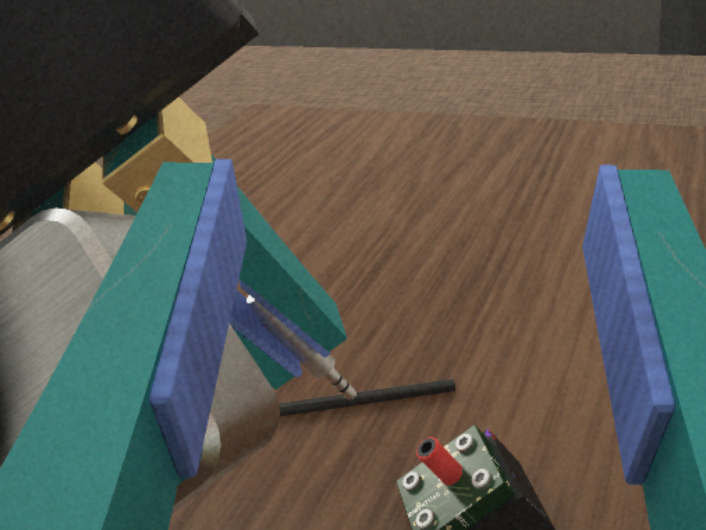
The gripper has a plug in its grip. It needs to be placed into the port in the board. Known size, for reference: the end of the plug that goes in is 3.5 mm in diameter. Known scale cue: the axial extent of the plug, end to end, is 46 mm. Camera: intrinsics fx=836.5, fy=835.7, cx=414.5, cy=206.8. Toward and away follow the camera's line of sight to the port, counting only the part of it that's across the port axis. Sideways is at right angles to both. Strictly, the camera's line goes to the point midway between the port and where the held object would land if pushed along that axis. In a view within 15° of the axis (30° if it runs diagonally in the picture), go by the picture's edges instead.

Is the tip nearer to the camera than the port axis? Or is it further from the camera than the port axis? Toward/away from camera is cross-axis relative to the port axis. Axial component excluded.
Further
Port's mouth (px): x=426, y=447
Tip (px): x=352, y=395
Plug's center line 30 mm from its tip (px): x=290, y=332
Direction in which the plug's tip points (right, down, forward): [0.54, 0.69, 0.48]
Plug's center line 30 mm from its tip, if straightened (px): x=290, y=332
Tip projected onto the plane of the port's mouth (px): x=407, y=451
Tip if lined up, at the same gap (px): x=372, y=391
